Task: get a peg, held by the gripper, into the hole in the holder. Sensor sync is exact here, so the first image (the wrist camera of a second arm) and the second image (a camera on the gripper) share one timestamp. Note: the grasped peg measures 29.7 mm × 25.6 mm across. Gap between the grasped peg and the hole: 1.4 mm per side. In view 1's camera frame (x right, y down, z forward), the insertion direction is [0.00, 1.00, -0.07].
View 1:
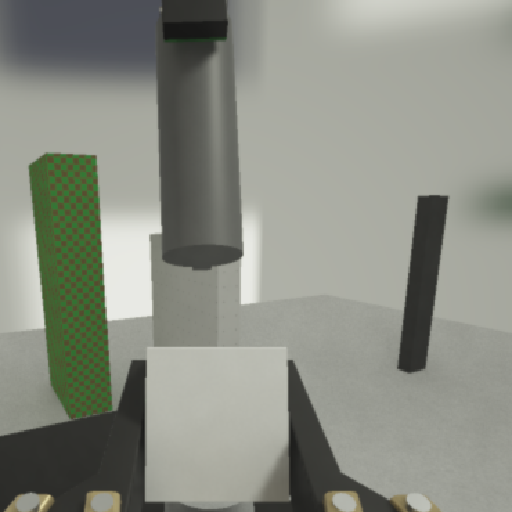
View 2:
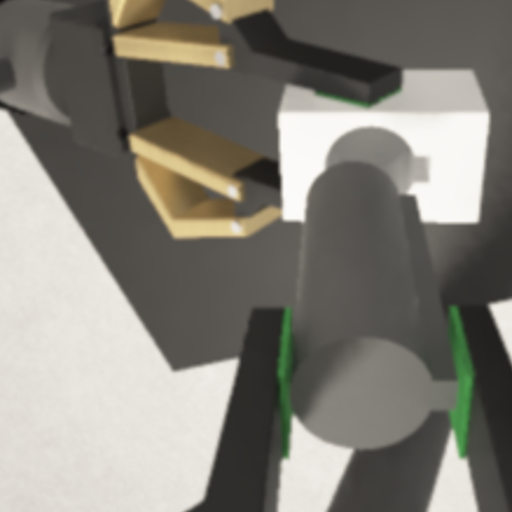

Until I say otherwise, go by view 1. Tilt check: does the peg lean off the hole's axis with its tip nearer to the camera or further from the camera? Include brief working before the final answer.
Tip at (202, 256)
50 mm back along its center line: (196, 106)
If it were straight, that would be at (202, 103)
The difference has a component of 3.1 px further from the camera
At about 1.83 px/mm, that's 3.1 / 1.83 = 1.7 mm
Its back end leans asin(1.7 / 50) = 2° that way, so its tip points nearer to the camera
Answer: Nearer
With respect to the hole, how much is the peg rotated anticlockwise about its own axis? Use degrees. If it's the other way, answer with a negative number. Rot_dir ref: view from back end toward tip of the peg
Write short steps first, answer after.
Across its tip, its midline runs from (162, 258) to (243, 255)
Matched to the hole, that would run from (162, 258) to (243, 255)
So it's rolled about 0°
Answer: 0
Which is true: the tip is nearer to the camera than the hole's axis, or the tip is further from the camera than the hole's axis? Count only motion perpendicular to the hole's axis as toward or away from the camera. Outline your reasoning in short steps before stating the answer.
View 1: tip at (202, 256), hole at (212, 350)
View 2: tip at (352, 205), hole at (370, 169)
Let g be the gap along the axis, d the offset away from view 1's camera, and s the offset to the right in view 1
s ≈ -3.0 mm
In view 1 it looks 29.2 mm out along the axis: 1.0 g - 0.03 d = 29.2
In view 2 it looks -4.8 mm across the axis (right is positive): 1.0 d - 0.06 s = -4.8
Solving: g = 29.1 mm, d = -5.0 mm
Answer: Nearer
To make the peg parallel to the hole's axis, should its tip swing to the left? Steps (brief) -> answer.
Tip at (202, 256)
50 mm back along its center line: (196, 106)
If it were straight, that would be at (202, 103)
The difference has a component of 5.7 px to the left
At about 3.1 px/mm, that's 5.7 / 3.1 = 1.8 mm
Its back end leans asin(1.8 / 50) = 2° that way, so its tip points to the right
Answer: Yes
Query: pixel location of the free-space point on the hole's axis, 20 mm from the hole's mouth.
(212, 288)
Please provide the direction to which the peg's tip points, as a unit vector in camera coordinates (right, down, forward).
[0.04, 0.99, -0.11]
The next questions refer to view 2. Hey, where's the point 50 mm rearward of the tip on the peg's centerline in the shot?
(357, 311)
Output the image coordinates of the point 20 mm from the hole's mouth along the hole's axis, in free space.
(370, 200)
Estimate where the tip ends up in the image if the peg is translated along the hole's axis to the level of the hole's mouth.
(353, 159)
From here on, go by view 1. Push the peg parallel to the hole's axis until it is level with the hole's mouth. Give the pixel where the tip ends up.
(202, 350)
